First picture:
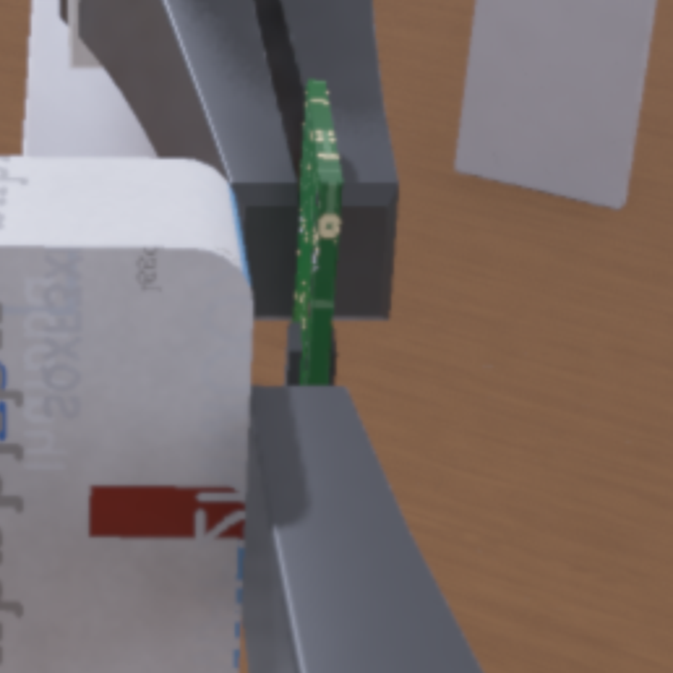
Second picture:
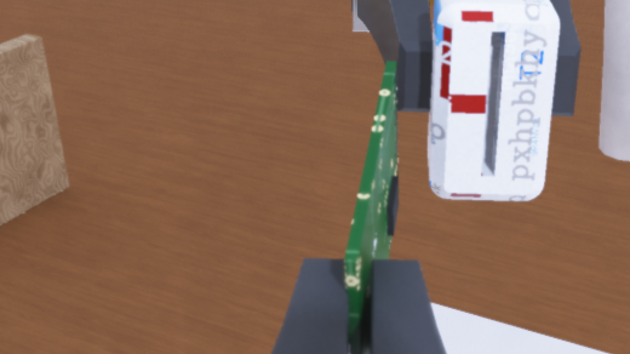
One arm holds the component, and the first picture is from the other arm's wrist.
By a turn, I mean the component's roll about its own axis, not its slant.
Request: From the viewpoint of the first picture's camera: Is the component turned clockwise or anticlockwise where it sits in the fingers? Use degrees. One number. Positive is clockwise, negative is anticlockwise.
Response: 3

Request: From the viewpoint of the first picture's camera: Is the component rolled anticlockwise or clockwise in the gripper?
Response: Clockwise

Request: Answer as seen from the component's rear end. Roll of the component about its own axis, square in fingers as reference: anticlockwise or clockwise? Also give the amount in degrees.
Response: Anticlockwise, 3°
